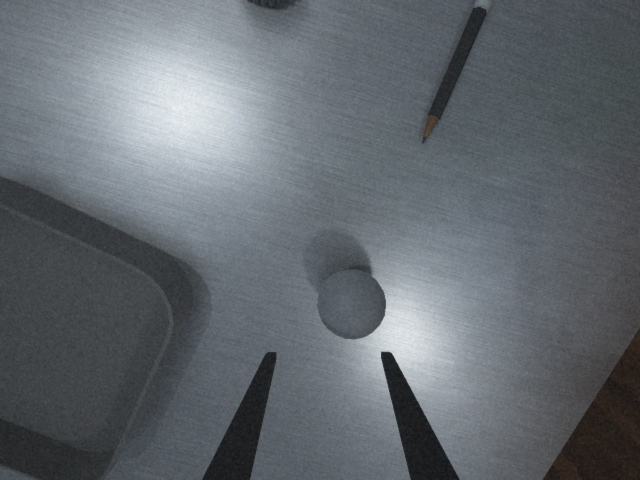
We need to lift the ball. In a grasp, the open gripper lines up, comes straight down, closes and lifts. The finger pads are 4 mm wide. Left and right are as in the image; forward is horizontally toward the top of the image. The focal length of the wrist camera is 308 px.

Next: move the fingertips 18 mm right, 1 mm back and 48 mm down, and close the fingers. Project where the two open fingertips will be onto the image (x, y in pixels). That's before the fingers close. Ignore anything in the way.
[313, 312] and [395, 312]

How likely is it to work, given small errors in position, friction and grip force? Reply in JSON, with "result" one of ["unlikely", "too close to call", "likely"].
{"result": "unlikely"}
